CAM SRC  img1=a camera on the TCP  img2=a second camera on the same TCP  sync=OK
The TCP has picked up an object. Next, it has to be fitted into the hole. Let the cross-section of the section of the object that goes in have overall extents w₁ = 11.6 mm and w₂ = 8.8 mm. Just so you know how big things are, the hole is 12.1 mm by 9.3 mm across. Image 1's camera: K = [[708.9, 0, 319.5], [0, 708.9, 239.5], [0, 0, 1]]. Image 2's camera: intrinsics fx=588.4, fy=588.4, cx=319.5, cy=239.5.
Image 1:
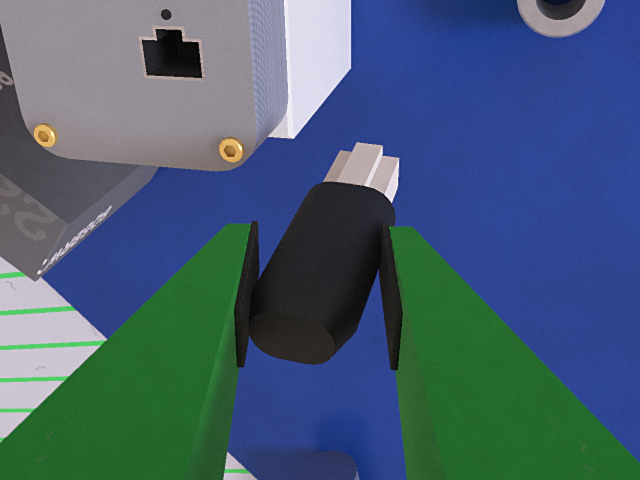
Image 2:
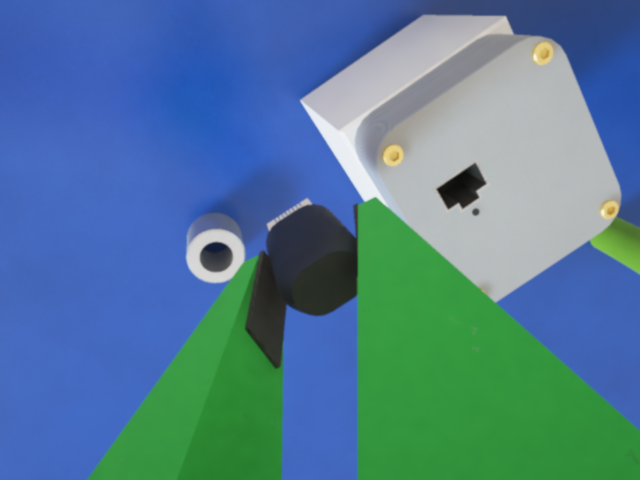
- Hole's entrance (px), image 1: (172, 58)
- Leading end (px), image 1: (369, 168)
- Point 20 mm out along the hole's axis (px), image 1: (122, 88)
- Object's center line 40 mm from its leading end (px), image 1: (308, 299)
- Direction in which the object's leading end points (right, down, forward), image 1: [0.28, -0.57, 0.77]
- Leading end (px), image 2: (294, 222)
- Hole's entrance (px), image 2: (461, 186)
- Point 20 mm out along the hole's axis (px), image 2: (498, 210)
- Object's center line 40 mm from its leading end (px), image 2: (320, 268)
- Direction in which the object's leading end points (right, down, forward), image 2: [-0.16, -0.24, 0.96]
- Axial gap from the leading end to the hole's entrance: 2.6 mm
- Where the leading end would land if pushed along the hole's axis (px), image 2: (292, 218)
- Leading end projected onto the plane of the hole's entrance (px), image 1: (371, 163)

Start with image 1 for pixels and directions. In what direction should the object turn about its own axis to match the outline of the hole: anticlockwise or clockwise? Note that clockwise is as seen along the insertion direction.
Anticlockwise

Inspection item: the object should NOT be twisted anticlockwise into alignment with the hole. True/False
False

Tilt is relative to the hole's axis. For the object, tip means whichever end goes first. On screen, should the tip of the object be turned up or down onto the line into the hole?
down

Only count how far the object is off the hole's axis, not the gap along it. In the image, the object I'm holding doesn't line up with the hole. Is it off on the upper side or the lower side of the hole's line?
lower

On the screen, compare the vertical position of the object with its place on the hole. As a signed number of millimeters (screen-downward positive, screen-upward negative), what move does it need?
-17.9 mm

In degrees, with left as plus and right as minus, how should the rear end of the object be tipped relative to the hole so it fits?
-2°

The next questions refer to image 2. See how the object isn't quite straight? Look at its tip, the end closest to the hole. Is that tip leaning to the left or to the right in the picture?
Right

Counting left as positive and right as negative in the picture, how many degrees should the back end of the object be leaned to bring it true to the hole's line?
-2°
